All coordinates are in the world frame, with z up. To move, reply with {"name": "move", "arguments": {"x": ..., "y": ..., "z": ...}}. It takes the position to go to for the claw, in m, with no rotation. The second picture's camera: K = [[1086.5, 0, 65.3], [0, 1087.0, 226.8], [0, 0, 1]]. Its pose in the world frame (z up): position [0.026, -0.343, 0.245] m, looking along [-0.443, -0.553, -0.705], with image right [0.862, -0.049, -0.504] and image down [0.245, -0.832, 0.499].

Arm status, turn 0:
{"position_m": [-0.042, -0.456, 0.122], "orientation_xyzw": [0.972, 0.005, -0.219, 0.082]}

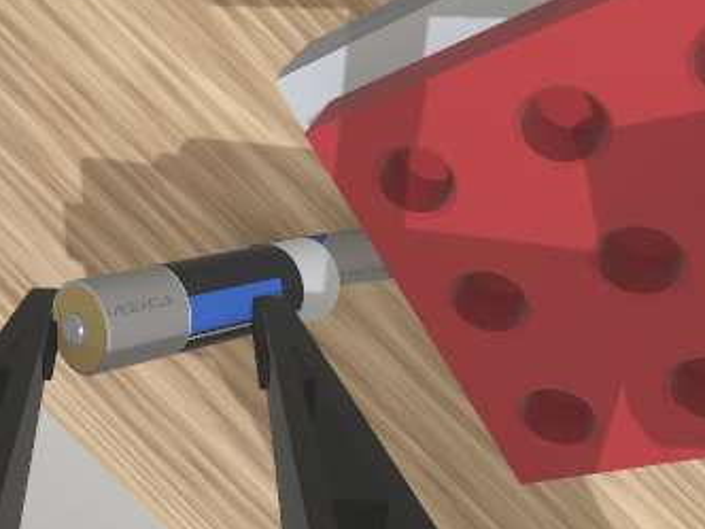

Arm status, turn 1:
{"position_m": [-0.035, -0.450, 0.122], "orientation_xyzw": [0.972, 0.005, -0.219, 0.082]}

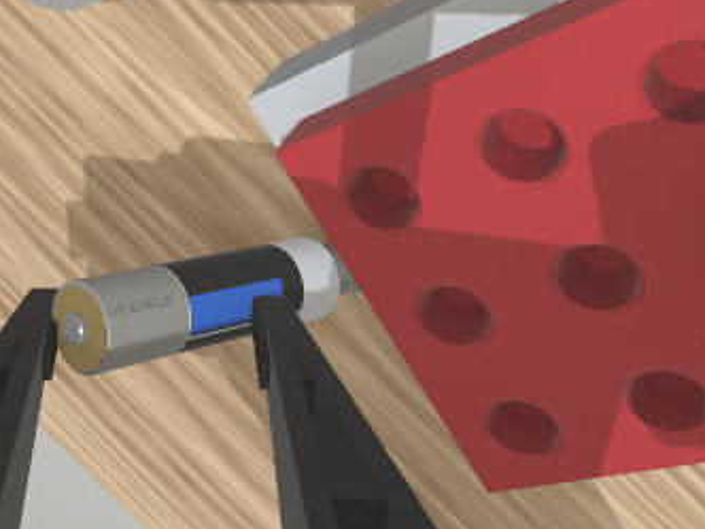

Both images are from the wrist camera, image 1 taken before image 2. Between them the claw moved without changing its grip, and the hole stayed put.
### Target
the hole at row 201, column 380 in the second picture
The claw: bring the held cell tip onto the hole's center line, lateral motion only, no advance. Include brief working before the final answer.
Now at [-0.035, -0.450, 0.122]
Move by [-0.002, -0.016, 0.000]
x: -0.035 - 0.002 = -0.037
y: -0.450 - 0.016 = -0.466
z: 0.122 + 0.000 = 0.122
Answer: {"name": "move", "arguments": {"x": -0.037, "y": -0.466, "z": 0.122}}
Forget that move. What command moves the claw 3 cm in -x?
{"name": "move", "arguments": {"x": -0.065, "y": -0.450, "z": 0.122}}
